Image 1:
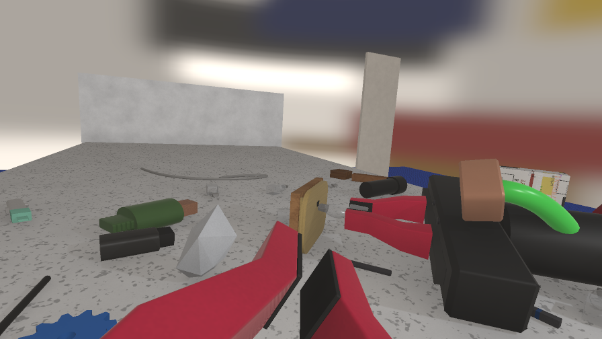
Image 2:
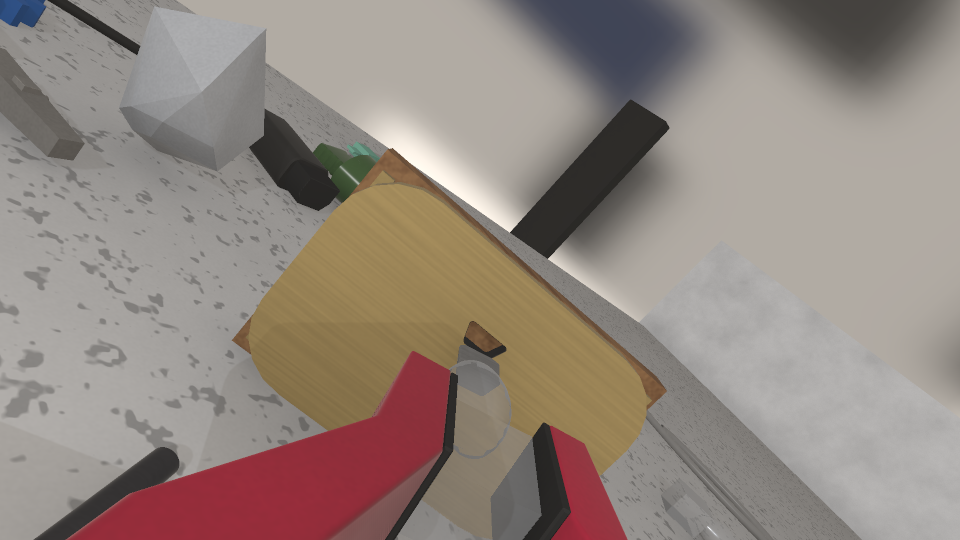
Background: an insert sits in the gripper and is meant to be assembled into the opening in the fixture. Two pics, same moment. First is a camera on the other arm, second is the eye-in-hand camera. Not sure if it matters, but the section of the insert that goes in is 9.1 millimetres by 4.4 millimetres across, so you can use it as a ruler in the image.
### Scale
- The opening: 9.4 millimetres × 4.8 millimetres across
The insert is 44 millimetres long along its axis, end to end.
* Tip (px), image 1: x=318, y=207
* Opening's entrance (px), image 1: x=318, y=203
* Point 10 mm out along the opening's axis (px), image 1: x=328, y=205
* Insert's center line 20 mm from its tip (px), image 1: x=340, y=211
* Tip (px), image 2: x=475, y=358
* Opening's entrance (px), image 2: x=482, y=343
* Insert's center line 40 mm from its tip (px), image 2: x=468, y=502
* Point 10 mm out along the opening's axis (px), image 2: x=483, y=363
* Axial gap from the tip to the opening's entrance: 0.3 mm
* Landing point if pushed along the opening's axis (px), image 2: x=475, y=357
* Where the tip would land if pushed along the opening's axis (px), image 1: x=318, y=207

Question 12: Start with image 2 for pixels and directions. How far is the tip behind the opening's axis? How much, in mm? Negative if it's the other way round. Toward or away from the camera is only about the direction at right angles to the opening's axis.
3.2

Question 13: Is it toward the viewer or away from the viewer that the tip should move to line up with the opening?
Toward

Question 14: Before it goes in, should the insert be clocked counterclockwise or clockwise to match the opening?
clockwise

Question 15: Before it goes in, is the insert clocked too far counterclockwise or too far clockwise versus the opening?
counterclockwise

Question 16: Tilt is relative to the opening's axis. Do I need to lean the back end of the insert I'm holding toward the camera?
Yes.

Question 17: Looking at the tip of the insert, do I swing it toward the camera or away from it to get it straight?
Away

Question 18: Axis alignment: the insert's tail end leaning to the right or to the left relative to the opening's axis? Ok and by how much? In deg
Left, 1°

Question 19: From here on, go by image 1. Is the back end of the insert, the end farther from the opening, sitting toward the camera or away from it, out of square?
Away from it

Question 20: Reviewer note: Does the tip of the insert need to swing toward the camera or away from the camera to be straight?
The tip needs to swing 3° away from the camera.
